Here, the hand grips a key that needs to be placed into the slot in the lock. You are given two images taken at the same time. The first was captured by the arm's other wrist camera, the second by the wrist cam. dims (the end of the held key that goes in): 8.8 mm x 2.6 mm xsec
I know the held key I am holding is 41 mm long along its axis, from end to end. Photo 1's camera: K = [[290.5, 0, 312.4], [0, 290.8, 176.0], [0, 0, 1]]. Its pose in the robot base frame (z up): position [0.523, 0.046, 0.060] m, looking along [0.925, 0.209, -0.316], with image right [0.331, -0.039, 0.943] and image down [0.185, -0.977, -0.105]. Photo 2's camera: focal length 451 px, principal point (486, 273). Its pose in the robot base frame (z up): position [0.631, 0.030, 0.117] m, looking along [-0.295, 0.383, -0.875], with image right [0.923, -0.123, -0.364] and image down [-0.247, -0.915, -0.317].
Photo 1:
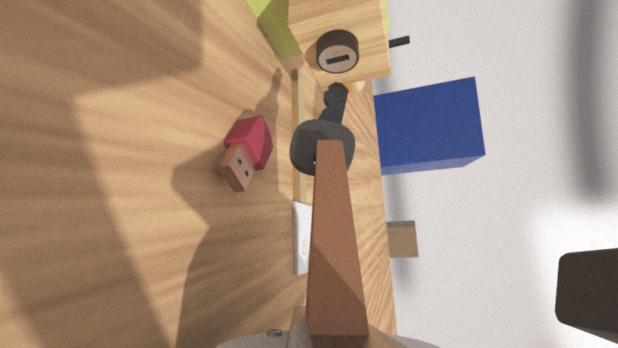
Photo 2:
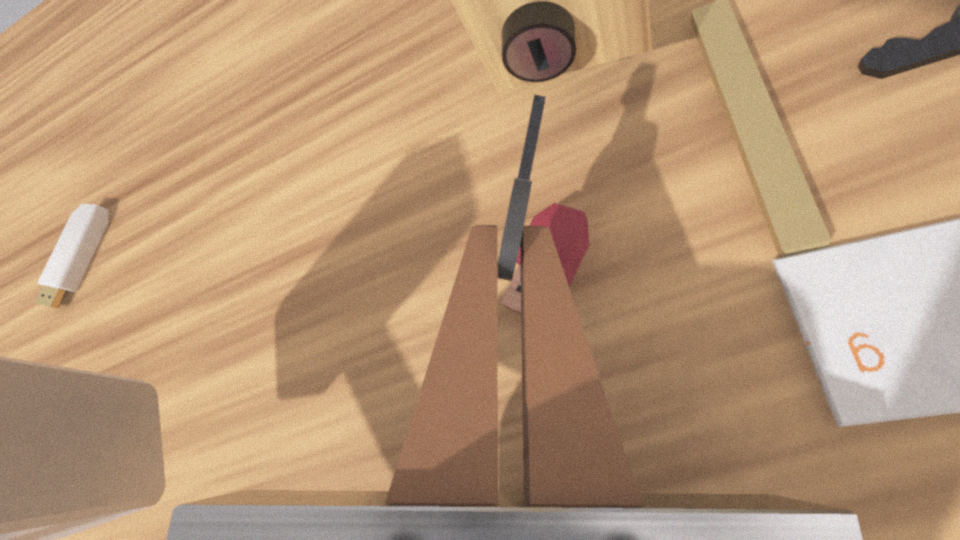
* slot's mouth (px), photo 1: (337, 59)
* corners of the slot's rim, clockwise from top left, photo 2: (526, 41), (539, 37), (550, 67), (537, 71)
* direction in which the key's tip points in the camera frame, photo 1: [0.21, -0.83, 0.51]
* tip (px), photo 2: (539, 98)
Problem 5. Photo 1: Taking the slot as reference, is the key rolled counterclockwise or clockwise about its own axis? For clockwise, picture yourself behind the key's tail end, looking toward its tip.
clockwise
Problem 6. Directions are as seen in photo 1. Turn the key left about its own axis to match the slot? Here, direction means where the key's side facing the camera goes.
yes
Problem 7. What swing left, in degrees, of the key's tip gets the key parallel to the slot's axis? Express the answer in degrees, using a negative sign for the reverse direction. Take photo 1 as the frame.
+11
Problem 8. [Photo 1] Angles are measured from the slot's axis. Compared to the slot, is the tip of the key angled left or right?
Right.
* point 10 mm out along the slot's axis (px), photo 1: (338, 80)
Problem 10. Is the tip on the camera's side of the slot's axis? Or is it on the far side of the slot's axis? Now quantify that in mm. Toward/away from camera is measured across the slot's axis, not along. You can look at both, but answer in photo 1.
camera's side, 0.2 mm
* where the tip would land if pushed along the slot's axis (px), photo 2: (537, 55)
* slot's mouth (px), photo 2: (538, 55)
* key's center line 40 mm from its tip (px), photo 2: (504, 274)
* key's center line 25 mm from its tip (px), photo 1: (325, 134)
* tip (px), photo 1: (338, 85)
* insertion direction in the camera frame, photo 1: [0.01, -0.94, 0.34]
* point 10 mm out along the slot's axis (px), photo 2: (540, 90)
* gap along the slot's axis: 12.3 mm
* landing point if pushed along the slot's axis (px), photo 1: (337, 59)
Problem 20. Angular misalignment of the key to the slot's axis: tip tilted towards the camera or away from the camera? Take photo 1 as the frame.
away
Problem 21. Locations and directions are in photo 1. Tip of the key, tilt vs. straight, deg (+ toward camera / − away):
-13°
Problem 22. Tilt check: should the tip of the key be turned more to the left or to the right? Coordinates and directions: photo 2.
left
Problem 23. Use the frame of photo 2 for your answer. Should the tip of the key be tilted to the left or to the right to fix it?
The tip should be tilted to the left.
